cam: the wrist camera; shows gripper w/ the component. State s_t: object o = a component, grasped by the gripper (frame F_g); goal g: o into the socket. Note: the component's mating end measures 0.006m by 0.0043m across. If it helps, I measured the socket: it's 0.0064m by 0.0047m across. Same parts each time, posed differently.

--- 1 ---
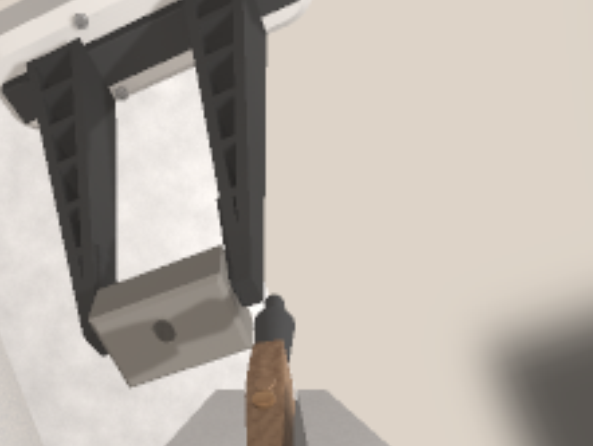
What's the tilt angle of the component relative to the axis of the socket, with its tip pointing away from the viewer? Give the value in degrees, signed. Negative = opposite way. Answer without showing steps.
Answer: -4
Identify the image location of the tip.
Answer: (275, 303)
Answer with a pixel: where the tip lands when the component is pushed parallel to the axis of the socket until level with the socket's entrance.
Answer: (274, 291)

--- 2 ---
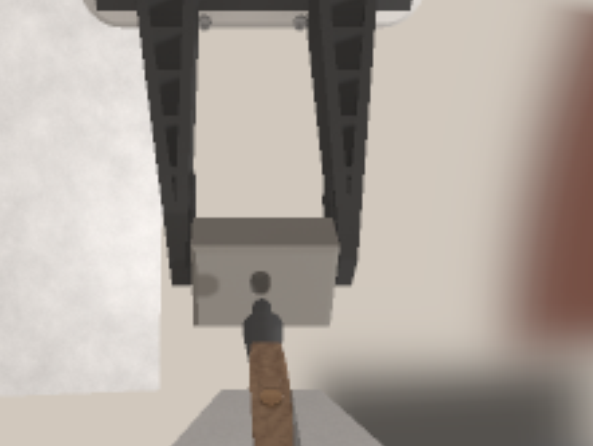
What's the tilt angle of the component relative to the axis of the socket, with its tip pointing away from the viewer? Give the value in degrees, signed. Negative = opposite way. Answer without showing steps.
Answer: 0
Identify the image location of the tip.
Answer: (261, 308)
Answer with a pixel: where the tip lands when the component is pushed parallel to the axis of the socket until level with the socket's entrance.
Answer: (259, 283)

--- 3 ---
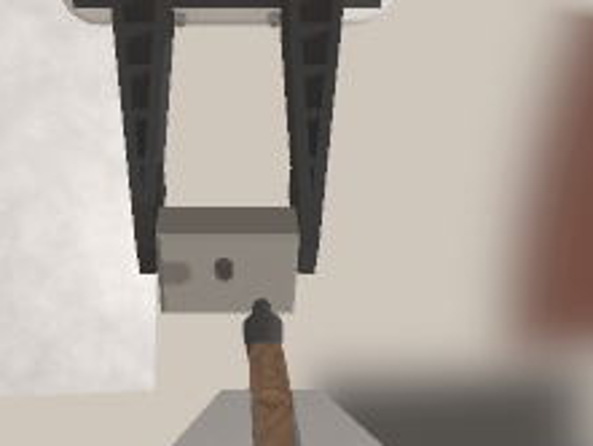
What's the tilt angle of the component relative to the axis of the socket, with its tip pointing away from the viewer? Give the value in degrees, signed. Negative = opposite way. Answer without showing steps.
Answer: 0
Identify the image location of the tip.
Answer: (261, 308)
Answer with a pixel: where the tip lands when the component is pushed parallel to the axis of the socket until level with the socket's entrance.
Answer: (258, 270)

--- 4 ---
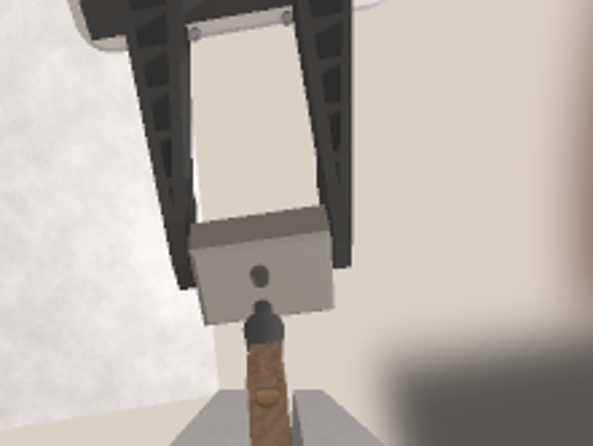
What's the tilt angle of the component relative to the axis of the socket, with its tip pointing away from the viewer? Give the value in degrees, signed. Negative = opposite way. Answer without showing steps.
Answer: 0
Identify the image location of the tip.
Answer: (262, 308)
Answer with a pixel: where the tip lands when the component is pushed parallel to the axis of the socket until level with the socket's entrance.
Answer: (260, 269)
